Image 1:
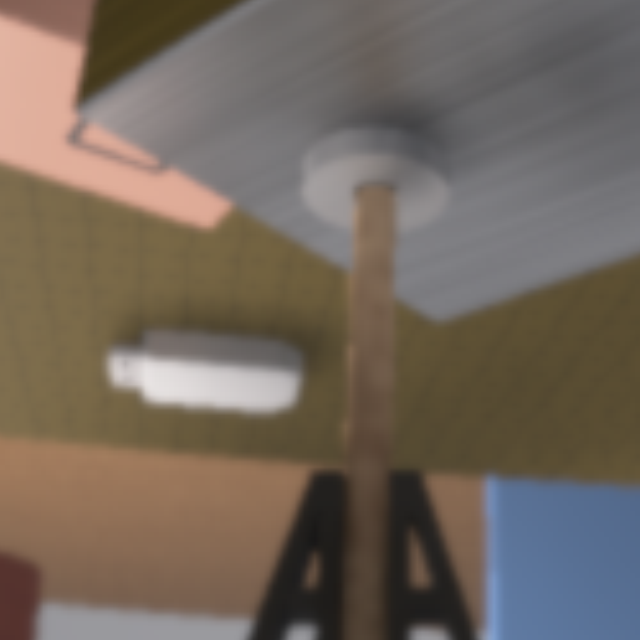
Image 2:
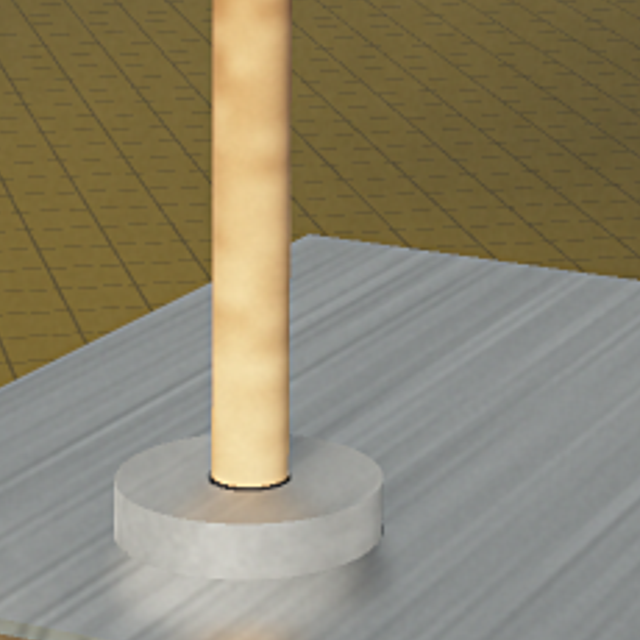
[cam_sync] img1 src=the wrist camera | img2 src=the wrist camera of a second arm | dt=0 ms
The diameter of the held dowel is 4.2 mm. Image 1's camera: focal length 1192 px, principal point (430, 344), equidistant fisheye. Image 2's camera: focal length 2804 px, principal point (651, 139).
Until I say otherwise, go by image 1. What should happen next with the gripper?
It's lined up and straight, so guide it straight in.
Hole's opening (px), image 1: (375, 195)
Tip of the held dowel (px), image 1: (375, 196)
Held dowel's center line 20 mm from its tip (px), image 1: (370, 378)
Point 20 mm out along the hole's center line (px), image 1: (370, 377)
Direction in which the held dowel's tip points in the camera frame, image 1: [0.00, -0.90, 0.43]
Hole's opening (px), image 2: (249, 476)
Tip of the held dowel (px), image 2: (250, 474)
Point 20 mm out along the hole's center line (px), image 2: (252, 127)
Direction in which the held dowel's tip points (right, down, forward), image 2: [-0.04, 0.97, 0.22]
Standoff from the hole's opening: 0.2 mm
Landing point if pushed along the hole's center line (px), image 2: (250, 476)
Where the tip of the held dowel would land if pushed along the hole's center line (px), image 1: (375, 195)
